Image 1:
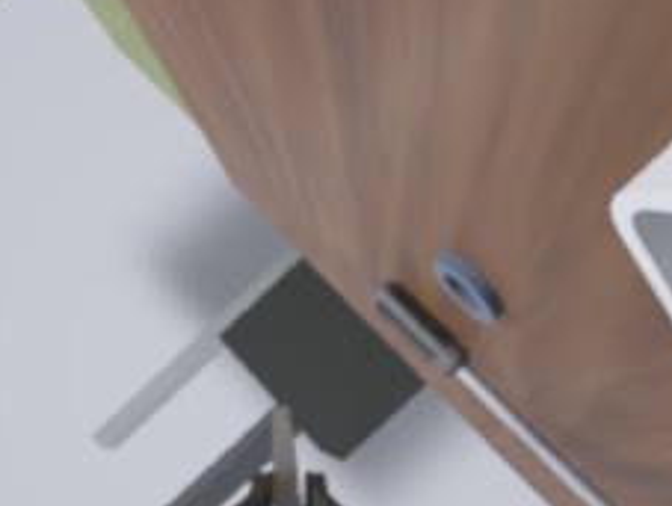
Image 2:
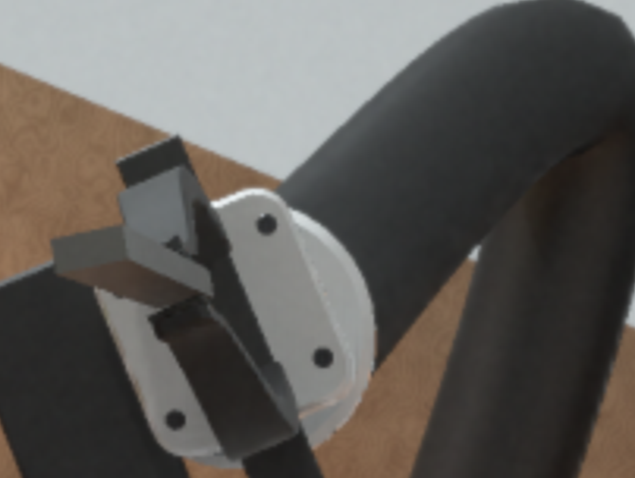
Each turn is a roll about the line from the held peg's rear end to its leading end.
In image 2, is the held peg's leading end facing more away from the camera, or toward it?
toward

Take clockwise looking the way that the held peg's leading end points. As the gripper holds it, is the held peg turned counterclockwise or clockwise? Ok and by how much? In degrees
12.0° counterclockwise

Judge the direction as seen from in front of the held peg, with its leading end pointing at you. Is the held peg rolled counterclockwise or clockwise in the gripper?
clockwise
